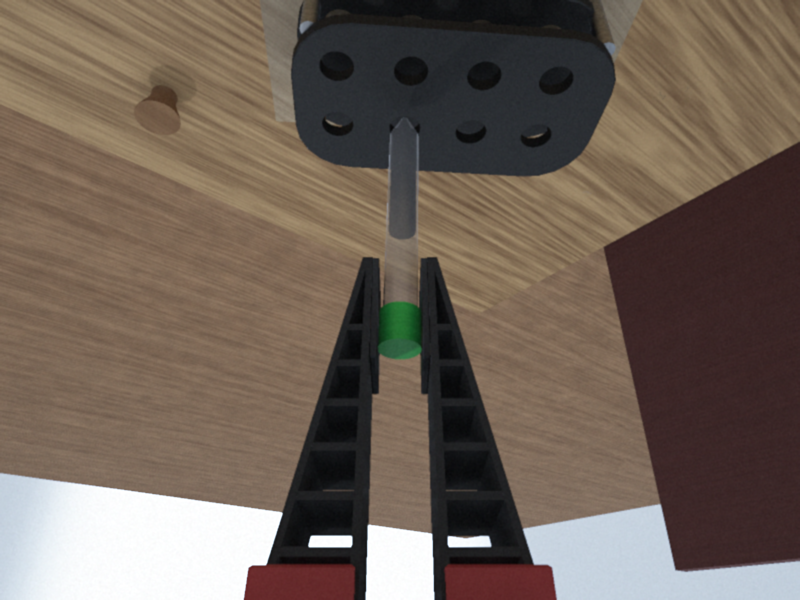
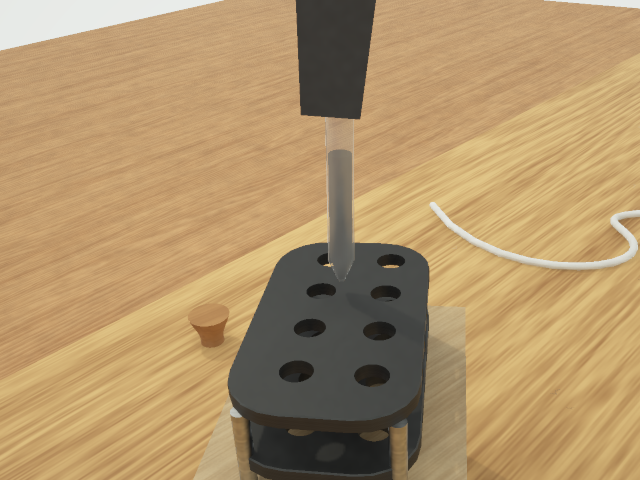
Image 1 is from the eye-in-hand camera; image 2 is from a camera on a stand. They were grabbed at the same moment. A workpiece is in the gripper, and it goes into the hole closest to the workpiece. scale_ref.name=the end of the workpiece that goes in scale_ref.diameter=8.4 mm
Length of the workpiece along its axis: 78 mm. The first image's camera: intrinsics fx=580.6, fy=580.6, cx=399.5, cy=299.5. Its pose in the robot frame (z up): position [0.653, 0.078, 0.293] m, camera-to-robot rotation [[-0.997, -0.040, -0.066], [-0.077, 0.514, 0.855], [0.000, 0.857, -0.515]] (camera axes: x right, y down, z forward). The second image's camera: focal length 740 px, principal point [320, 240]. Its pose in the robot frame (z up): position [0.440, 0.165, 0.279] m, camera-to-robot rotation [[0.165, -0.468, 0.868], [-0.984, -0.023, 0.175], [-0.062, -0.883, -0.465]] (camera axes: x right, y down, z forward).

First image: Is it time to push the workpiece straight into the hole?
Not yet. Tilt the workpiece's rear end 2 degrees further from the camera, pivoting on its leading end. Shift the workpiece 7 mm further from the camera. Then slide it straight in.

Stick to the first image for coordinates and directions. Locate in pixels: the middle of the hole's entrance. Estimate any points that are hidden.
[404, 128]

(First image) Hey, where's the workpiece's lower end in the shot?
[404, 120]

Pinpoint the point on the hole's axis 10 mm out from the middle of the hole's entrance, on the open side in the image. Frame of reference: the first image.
[404, 151]

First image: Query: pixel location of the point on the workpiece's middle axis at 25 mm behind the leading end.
[403, 180]

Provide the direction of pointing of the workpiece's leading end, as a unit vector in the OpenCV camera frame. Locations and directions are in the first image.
[0.02, -0.84, 0.55]

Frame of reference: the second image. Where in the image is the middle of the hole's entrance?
[321, 291]

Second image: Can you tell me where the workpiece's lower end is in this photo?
[341, 280]

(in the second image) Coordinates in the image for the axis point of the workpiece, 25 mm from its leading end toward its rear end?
[340, 209]

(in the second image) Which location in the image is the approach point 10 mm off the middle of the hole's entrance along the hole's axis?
[319, 264]

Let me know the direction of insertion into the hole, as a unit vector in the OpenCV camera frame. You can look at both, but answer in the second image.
[0.06, 0.88, 0.46]

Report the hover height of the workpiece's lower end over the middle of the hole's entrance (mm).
4

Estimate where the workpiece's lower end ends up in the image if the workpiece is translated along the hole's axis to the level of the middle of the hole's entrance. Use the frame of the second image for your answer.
[342, 290]

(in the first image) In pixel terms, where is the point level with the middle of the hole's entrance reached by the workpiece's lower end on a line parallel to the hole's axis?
[404, 111]

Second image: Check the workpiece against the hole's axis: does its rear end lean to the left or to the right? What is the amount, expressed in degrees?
2 degrees right

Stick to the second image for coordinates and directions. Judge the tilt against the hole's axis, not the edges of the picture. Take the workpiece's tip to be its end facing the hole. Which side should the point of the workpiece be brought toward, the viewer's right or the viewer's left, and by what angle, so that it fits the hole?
The viewer's right, 2°
